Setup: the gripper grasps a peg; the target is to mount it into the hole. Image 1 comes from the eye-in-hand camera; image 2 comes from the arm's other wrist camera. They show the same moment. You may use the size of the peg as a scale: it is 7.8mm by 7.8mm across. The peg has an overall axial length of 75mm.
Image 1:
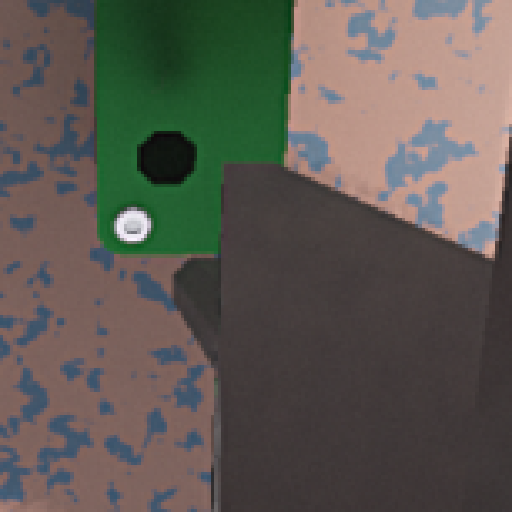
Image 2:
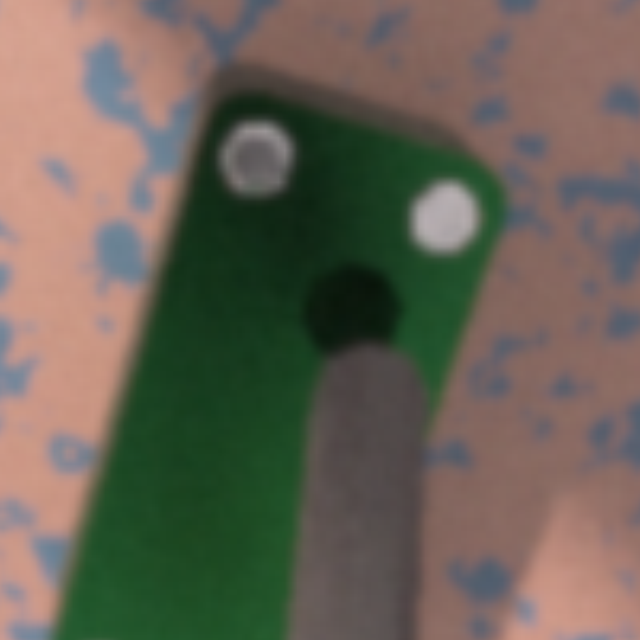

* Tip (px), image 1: [203, 287]
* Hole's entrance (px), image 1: [166, 158]
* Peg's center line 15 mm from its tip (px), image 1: [213, 299]
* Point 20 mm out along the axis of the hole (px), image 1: [175, 208]
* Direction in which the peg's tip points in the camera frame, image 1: [-0.02, -0.11, 0.99]
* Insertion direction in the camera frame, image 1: [-0.02, -0.45, 0.89]
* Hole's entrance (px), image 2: [352, 314]
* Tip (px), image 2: [370, 394]
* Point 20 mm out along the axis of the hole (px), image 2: [369, 358]
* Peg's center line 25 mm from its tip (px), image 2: [356, 599]
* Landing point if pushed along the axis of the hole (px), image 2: [334, 293]
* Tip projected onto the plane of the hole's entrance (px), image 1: [181, 166]

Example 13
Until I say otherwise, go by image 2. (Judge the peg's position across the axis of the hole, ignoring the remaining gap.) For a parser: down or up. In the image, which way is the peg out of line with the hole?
up

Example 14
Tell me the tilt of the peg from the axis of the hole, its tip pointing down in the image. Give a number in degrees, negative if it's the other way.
-19.4

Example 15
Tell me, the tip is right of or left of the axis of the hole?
Left

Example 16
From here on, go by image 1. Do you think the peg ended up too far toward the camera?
No
